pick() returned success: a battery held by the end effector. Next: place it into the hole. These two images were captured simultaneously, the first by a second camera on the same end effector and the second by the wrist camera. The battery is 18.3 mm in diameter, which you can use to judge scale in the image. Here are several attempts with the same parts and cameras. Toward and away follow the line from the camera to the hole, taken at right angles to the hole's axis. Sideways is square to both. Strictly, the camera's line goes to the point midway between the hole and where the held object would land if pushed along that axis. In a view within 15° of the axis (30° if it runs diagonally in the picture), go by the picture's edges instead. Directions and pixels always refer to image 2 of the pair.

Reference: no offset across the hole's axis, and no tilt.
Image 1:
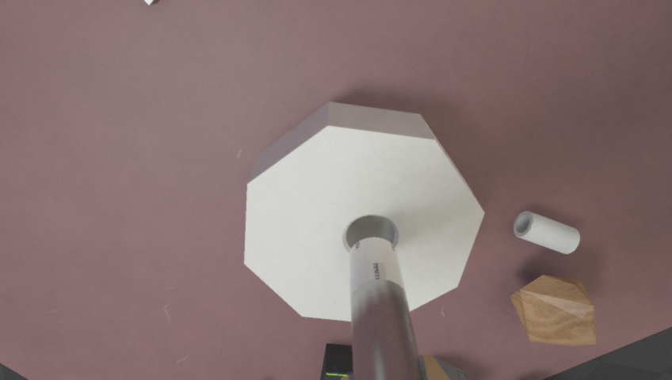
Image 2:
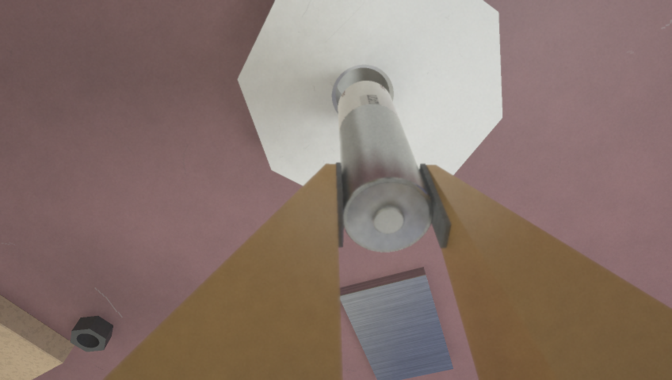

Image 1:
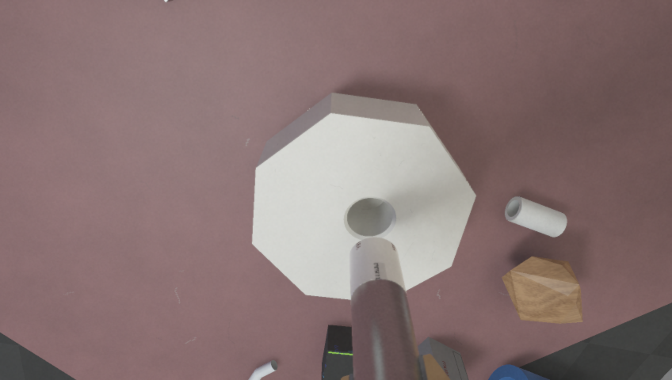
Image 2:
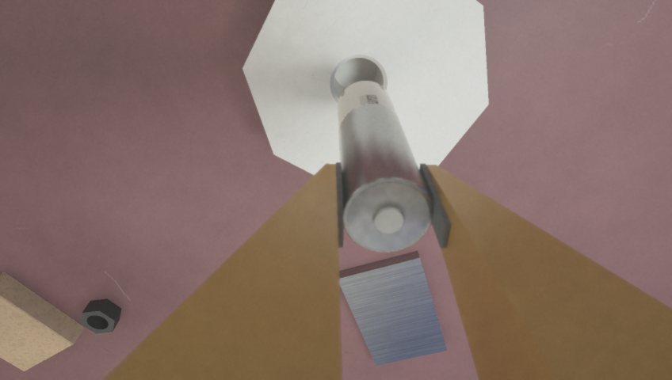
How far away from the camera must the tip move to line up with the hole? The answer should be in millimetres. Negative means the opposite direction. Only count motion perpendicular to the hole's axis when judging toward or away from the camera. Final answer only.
-0.3
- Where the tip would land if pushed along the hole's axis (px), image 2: [359, 84]
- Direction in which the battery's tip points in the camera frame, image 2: [-0.01, -0.52, 0.86]

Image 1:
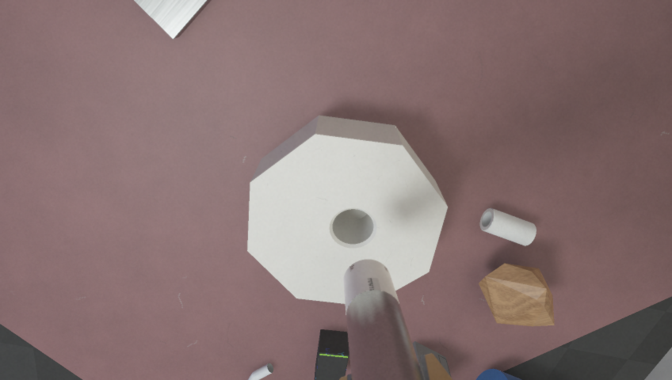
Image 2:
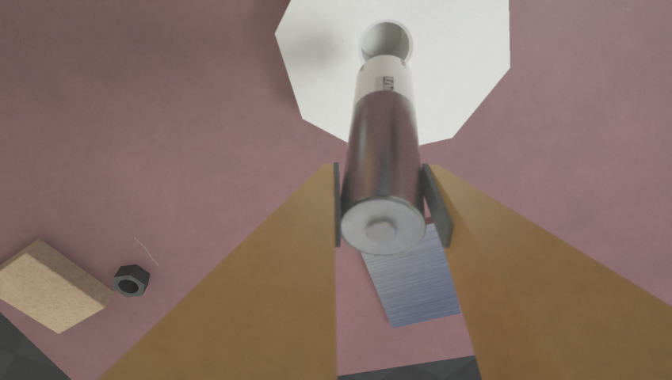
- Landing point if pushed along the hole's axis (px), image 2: [373, 48]
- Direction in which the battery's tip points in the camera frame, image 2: [0.10, -0.67, 0.74]

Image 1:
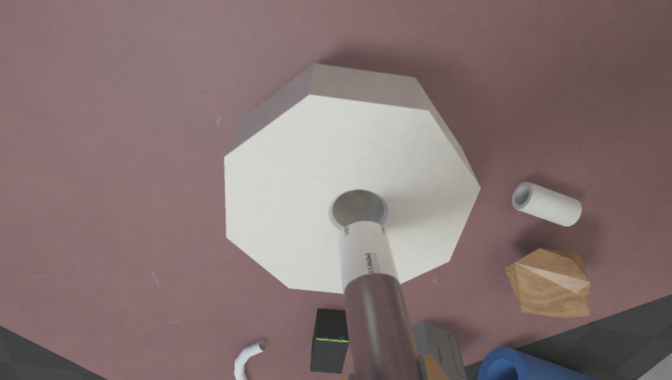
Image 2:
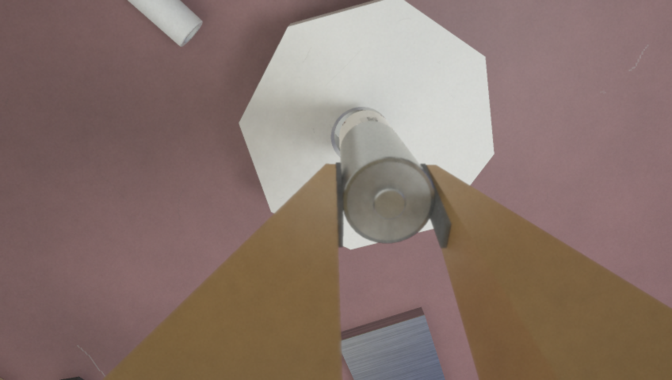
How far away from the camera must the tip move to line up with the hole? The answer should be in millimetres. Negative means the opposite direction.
2.9
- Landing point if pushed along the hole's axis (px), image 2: [361, 128]
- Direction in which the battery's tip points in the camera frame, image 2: [0.00, -0.32, 0.95]

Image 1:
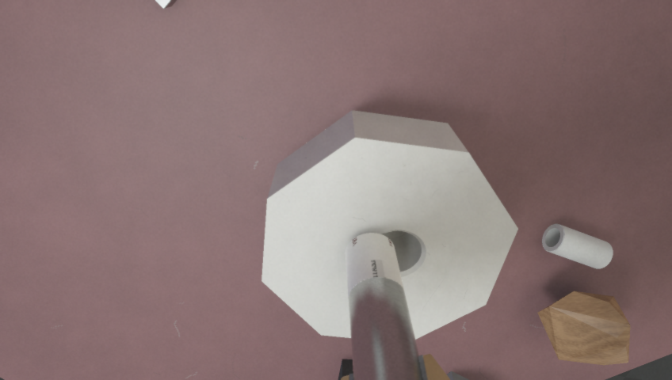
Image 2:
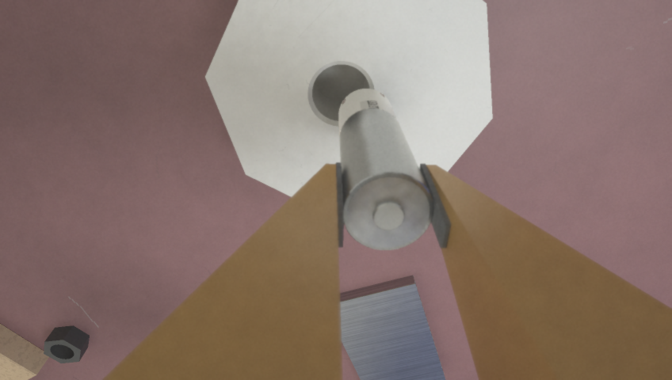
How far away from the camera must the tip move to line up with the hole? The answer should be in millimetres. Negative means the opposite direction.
-7.6
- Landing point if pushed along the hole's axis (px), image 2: [365, 113]
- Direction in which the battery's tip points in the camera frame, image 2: [-0.01, -0.47, 0.88]

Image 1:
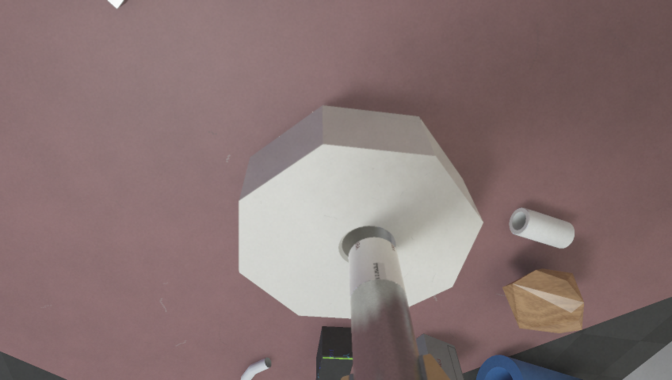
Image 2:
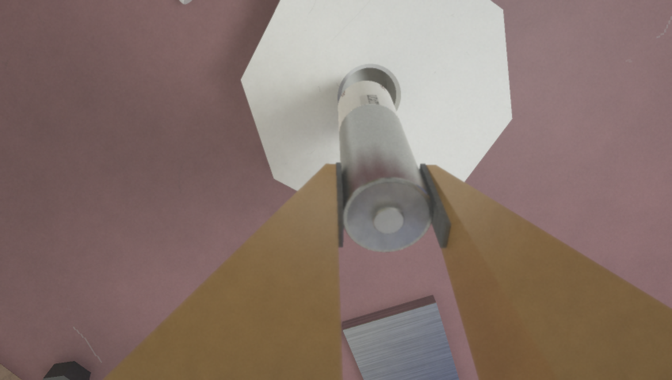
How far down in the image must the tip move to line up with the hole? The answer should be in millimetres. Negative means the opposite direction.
-2.1
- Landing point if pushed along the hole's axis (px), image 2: [362, 103]
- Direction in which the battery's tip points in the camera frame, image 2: [-0.01, -0.52, 0.86]
